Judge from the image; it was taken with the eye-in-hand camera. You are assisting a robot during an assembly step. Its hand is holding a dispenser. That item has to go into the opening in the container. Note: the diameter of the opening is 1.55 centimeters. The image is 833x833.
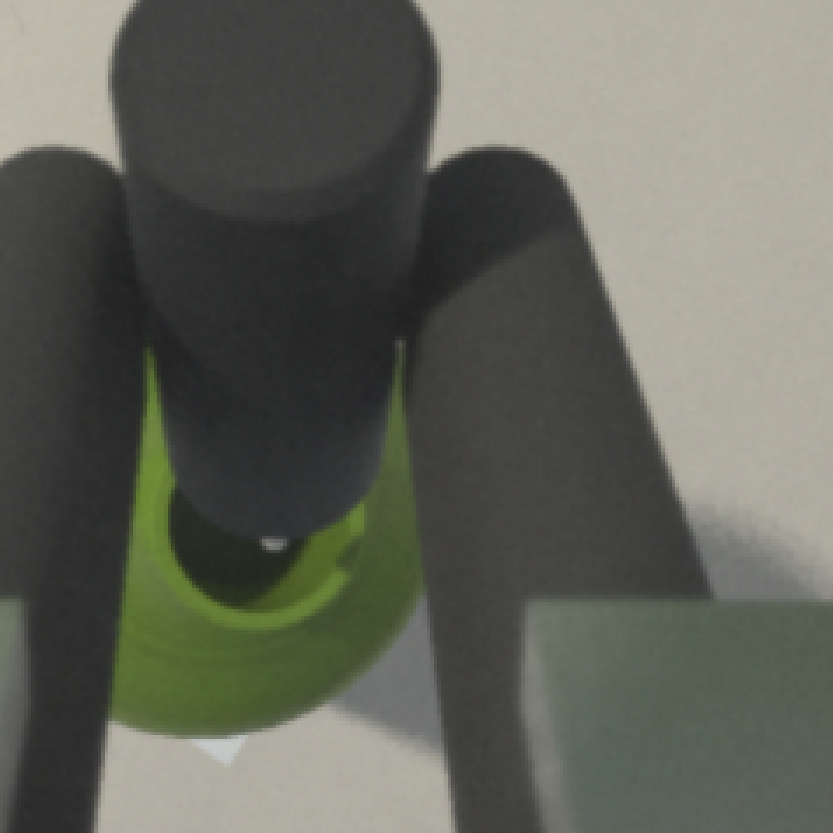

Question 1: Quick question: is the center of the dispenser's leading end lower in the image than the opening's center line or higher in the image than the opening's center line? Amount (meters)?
0.0009 m lower
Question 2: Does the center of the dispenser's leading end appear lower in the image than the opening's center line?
yes
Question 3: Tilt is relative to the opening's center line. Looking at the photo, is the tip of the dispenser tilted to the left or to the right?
To the right.
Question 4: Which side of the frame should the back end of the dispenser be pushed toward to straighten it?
Right
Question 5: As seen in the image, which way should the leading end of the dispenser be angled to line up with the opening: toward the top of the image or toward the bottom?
top
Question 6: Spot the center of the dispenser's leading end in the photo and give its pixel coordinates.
(275, 537)
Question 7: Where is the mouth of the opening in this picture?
(259, 518)
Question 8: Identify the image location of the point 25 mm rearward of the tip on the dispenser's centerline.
(275, 427)
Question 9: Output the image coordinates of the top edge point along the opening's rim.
(259, 425)
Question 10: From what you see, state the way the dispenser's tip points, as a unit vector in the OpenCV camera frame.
[0.00, 0.48, 0.88]
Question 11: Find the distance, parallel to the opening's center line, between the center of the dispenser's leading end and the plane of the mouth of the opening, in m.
Unclear from nearly end-on: about 0.0020 to 0.0180 m. A look from the side would help.
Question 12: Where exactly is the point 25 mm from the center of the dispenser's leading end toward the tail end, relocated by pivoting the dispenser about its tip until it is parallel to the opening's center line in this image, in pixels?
(319, 565)
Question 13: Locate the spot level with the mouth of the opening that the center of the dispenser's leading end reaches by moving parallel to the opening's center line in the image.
(262, 529)
